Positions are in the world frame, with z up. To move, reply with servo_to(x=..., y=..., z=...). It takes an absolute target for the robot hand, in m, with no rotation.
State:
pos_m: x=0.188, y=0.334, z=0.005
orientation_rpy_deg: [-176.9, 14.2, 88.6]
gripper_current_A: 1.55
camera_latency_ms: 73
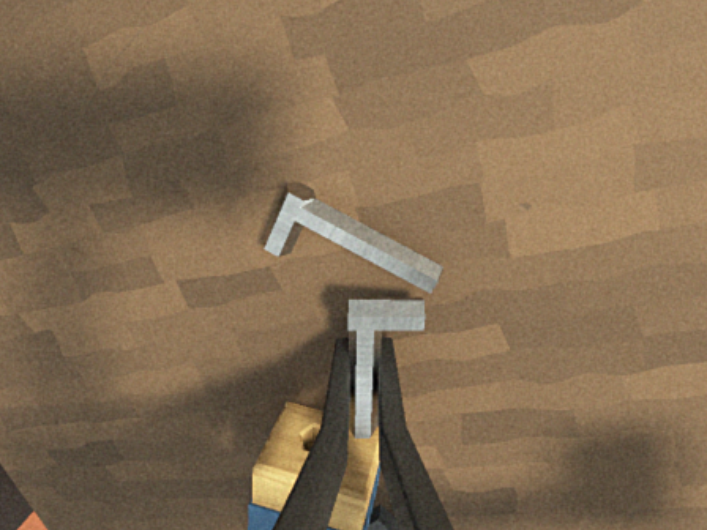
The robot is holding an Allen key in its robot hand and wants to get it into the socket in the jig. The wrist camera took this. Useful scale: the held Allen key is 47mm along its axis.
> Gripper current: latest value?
1.55 A
